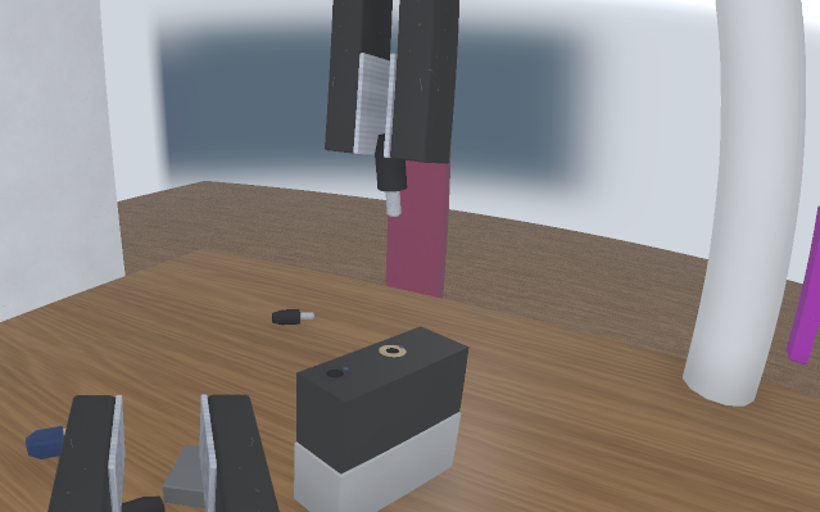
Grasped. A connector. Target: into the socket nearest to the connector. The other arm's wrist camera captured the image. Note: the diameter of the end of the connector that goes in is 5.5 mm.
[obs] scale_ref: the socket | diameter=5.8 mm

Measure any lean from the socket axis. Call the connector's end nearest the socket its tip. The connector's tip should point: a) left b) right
a

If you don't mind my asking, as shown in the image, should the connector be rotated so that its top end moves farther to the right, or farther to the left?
Its top end should move 5° farther to the right.

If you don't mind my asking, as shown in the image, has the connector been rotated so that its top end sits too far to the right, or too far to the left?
Its top end sits 5° too far to the left.

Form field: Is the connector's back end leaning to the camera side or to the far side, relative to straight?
The back end leans 5° to the camera side.

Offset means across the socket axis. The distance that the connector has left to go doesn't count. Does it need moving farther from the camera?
Yes.

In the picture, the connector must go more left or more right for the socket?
More right

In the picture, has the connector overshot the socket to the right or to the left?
It has overshot to the left.

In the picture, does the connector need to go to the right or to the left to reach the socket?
It needs to go to the right.
